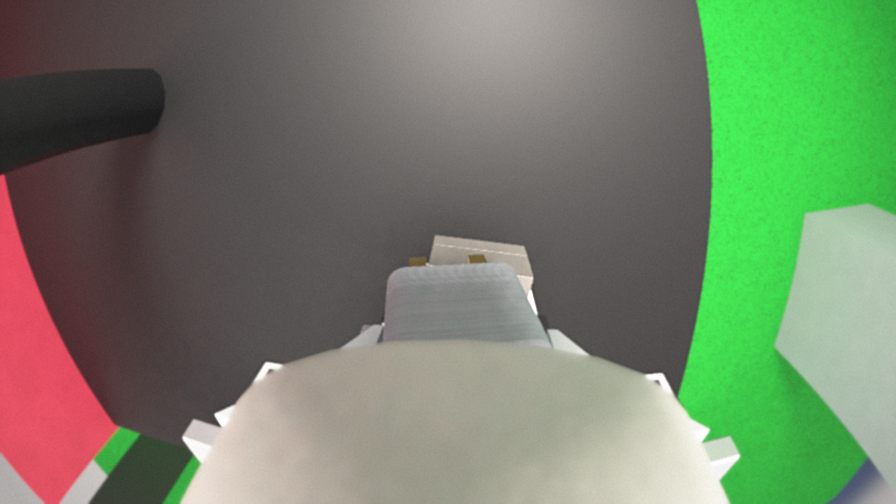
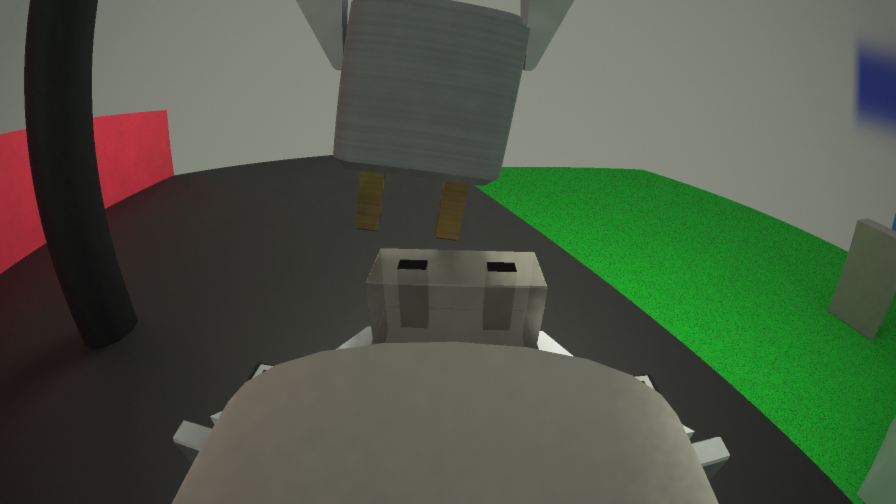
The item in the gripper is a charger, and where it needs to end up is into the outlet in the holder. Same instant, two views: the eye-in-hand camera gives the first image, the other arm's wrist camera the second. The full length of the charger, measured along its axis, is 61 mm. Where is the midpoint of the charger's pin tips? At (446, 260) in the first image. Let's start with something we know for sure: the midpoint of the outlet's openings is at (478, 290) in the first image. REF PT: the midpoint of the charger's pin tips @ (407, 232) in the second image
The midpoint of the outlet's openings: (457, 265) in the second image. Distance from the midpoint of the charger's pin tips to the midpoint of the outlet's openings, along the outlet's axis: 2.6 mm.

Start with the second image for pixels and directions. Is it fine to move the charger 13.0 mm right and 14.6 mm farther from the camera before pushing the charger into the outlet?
Not yet. That move goes the wrong way. Swing the charger's tail end 9° left, pivoting on its tip. Turn it 6° clockwise, as seen from its tail end. Move the charger 13.0 mm right and 14.6 mm closer to the camera. Then push it straight in.

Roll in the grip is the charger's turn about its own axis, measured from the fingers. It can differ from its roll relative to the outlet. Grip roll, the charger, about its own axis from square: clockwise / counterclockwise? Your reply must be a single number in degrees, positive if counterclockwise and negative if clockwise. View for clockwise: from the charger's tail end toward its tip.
0
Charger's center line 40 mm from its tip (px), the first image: (460, 326)
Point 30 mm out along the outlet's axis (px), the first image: (479, 338)
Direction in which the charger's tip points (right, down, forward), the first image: [-0.10, -0.45, 0.89]
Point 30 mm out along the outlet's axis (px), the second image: (460, 143)
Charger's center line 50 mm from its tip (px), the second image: (435, 47)
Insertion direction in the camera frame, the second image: [-0.01, 0.89, 0.46]
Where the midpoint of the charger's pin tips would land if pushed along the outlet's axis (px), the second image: (407, 240)
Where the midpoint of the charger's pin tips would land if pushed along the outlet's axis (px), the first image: (447, 256)

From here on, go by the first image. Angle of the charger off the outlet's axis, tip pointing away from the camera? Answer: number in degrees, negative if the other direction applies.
-1
